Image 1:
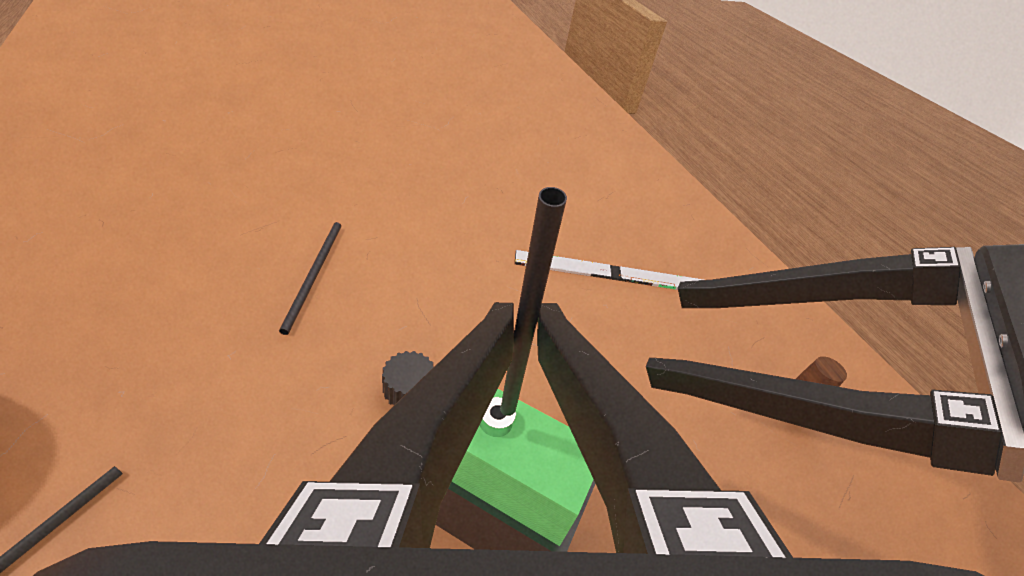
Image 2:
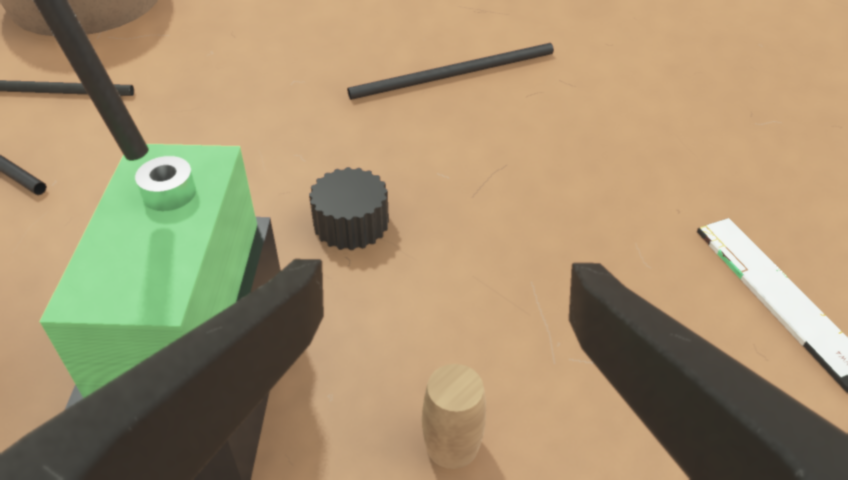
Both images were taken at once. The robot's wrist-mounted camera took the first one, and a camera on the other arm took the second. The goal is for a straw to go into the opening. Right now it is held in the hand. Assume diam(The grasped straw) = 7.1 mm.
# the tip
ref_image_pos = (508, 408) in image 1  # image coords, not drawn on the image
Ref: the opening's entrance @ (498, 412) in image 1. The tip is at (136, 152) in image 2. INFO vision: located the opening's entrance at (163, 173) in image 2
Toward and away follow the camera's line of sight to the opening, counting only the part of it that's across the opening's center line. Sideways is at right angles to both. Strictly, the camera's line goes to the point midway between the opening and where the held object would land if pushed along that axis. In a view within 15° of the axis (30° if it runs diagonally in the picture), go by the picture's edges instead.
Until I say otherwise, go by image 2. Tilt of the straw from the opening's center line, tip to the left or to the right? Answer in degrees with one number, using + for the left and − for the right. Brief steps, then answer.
Tip at (136, 152)
30 mm back along its center line: (86, 64)
If it were straight, that would be at (106, 62)
The difference has a component of 19.1 px to the left
At about 4.08 px/mm, that's 19.1 / 4.08 = 4.7 mm
Its top leans asin(4.7 / 30) = 9° that way, so its tip points to the right
Answer: -9
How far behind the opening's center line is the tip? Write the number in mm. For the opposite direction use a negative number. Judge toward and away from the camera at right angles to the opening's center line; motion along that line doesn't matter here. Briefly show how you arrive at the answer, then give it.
Image 2: tip at (136, 152), opening at (163, 173)
Image 1: tip at (508, 408), opening at (498, 412)
Let g be the gap along the axis, d the offset away from image 2's camera, and s the offset to the right in image 2
s ≈ -5.2 mm
In image 2 it looks 7.5 mm out along the axis: 0.79 g + 0.61 d + 0.01 s = 7.5
In image 1 it looks 3.9 mm across the axis (right is positive): -0.98 d - 0.18 s = 3.9
Solving: g = 11.9 mm, d = -3.0 mm
Answer: -3.0
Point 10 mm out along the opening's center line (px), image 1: (501, 400)
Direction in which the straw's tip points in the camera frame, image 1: [-0.09, 0.60, 0.80]
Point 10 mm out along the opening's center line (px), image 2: (154, 147)
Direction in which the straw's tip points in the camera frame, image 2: [0.16, 0.68, 0.71]
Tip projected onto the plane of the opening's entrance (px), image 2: (147, 183)
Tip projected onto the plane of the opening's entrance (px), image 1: (504, 422)
